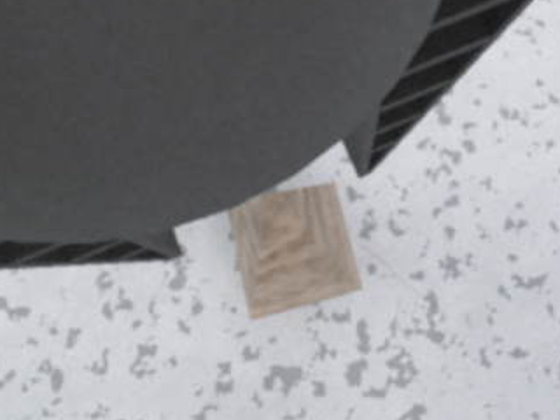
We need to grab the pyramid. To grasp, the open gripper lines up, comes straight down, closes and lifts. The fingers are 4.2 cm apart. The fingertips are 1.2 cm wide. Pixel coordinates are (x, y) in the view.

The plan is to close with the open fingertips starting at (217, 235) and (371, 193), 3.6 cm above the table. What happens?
It's held firmly, and lifts cleanly.
